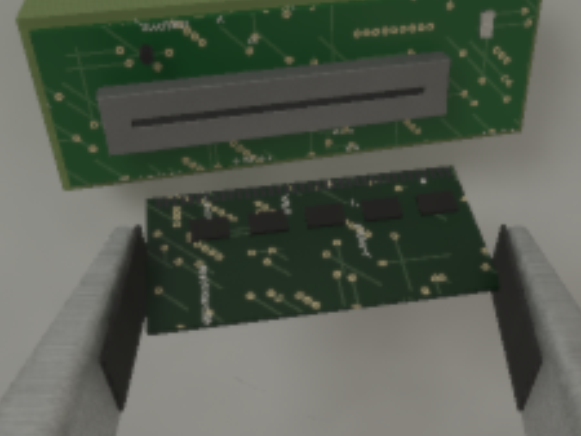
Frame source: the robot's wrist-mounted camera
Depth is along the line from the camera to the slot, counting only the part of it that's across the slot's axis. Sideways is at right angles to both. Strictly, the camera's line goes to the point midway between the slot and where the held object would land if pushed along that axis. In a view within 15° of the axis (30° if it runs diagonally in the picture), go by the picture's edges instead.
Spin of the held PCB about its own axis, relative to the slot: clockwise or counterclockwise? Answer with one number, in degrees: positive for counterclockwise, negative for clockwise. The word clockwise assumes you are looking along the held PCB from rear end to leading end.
1
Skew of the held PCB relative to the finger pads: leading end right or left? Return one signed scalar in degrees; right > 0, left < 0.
-9
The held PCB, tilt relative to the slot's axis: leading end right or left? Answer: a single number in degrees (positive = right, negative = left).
8
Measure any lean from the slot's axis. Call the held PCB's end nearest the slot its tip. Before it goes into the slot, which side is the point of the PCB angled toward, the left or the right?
It's angled toward the right.
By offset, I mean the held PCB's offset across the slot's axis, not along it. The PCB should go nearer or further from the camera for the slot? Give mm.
Nearer, 12.6 mm.
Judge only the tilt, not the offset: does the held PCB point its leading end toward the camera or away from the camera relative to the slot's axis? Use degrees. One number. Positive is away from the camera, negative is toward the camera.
-13
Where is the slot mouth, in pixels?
[283, 107]
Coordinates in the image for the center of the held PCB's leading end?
[303, 183]
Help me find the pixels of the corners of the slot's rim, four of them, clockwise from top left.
[136, 120], [420, 87], [419, 95], [137, 127]
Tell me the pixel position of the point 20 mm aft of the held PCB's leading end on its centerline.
[315, 241]
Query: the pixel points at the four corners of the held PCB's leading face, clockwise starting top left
[153, 197], [446, 165], [445, 170], [154, 201]
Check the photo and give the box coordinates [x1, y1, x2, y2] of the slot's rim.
[136, 87, 420, 127]
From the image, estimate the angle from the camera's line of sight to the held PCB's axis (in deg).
45°
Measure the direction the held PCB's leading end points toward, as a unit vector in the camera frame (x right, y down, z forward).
[-0.16, -0.76, 0.63]
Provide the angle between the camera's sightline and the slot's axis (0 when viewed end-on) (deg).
25°
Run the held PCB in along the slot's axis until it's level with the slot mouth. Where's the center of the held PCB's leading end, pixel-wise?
[289, 150]
